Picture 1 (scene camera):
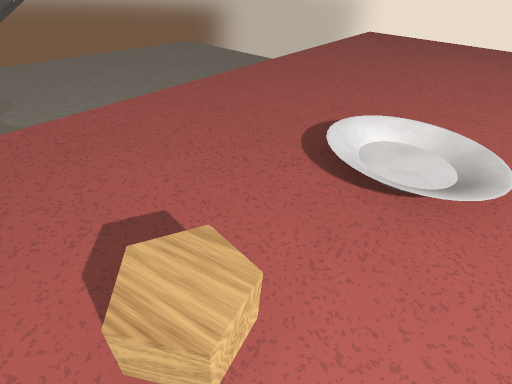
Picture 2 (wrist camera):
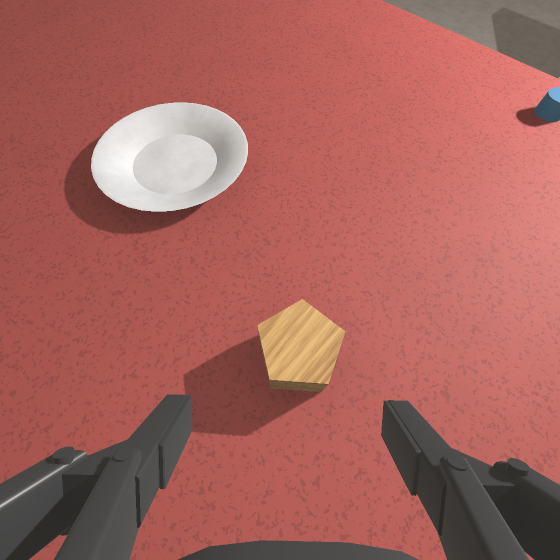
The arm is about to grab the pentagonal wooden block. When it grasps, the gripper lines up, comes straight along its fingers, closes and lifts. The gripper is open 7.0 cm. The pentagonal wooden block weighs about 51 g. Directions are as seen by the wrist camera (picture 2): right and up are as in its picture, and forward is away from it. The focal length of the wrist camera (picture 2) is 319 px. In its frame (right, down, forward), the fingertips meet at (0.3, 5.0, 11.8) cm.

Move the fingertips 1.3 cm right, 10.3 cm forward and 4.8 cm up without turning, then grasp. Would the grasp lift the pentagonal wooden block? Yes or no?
No

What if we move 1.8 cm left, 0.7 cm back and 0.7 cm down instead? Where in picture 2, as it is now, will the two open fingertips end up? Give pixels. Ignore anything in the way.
(136, 441) and (337, 446)

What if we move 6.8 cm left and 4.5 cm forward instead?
(82, 376) and (219, 380)
